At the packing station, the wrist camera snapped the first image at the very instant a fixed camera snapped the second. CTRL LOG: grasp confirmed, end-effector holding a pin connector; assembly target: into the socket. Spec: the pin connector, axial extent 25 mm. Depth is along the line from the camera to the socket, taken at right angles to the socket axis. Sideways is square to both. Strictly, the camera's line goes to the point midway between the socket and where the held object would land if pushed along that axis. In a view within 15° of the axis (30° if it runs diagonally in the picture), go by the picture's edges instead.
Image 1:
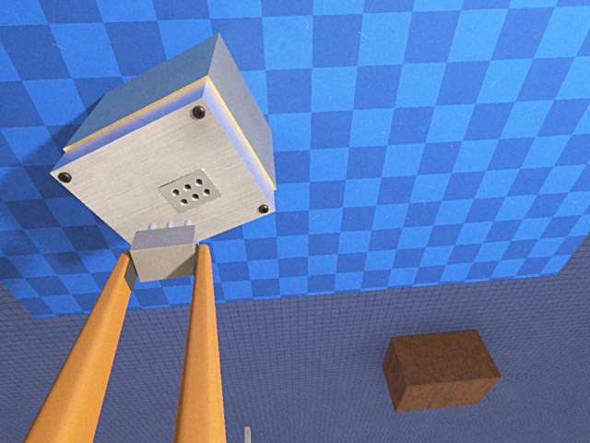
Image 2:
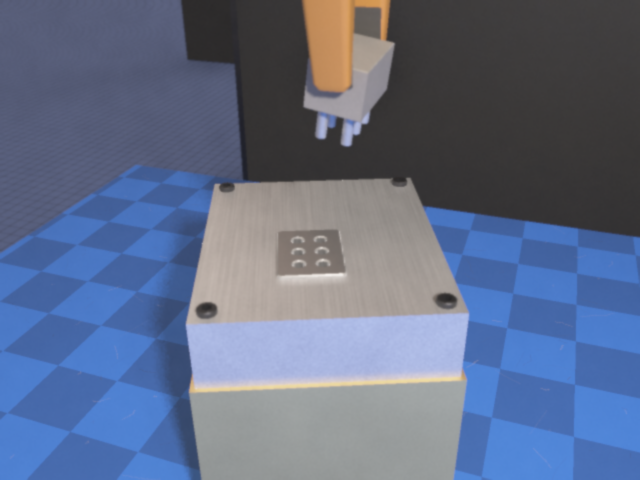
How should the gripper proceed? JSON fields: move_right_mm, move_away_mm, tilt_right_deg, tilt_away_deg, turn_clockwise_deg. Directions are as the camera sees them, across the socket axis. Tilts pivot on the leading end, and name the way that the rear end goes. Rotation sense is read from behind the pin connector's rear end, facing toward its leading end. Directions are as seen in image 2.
{"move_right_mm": -10.6, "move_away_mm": 2.5, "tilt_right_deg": -6, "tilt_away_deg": 8, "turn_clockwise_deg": -24}
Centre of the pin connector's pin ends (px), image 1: (172, 230)
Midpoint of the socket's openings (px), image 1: (191, 192)
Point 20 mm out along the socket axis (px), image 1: (186, 214)
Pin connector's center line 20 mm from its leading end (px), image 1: (167, 256)
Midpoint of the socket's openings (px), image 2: (310, 251)
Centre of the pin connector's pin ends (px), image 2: (342, 128)
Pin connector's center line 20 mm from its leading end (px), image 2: (351, 65)
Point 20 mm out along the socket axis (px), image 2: (309, 198)
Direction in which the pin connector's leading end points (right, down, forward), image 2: [-0.10, 0.79, 0.61]
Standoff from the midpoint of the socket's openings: 44.5 mm
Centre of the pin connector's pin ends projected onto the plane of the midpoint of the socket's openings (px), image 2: (341, 254)
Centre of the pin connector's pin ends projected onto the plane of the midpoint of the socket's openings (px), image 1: (185, 177)
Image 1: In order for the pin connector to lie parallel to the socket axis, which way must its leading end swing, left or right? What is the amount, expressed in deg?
Right, 2.1°
